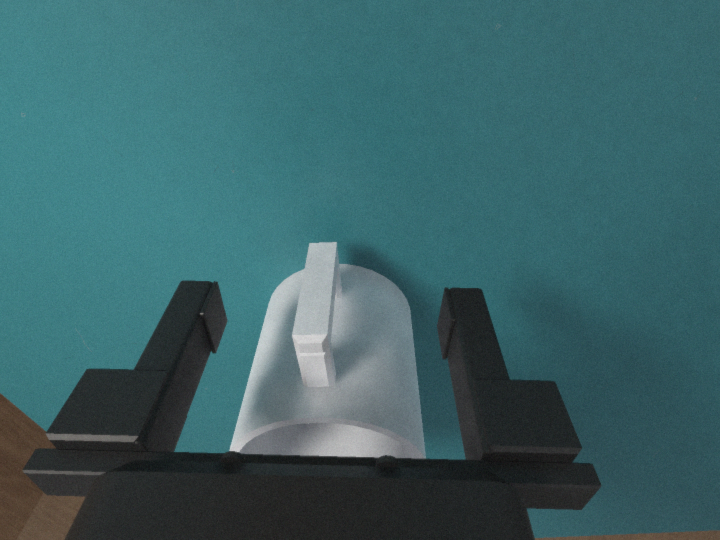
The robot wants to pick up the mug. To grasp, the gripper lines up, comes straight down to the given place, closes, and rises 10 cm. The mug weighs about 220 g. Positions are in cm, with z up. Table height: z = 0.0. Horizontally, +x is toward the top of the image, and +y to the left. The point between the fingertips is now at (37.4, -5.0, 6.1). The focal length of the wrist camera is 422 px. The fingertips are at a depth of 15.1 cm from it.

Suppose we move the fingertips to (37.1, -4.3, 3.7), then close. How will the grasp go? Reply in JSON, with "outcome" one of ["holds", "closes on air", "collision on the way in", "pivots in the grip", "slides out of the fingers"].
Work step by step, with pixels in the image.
Open fingertips: (222, 265) and (413, 270)
Their height above the table: 3.7 cm
Way in: clear.
The fingers overlap it by 3.9 cm from their tips.
Width at the pads: 1.2 cm
Once gripped, the pads press on it head-on.
Weight: about 220 g
Center of mass: (334, 364), 5.7 cm horizontally from the middle of where it's gripped
The pads can hold that.
Answer: {"outcome": "holds"}

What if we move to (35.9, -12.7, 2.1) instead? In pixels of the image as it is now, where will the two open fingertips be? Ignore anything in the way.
(423, 266) and (596, 270)

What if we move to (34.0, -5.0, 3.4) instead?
(253, 315) and (424, 320)
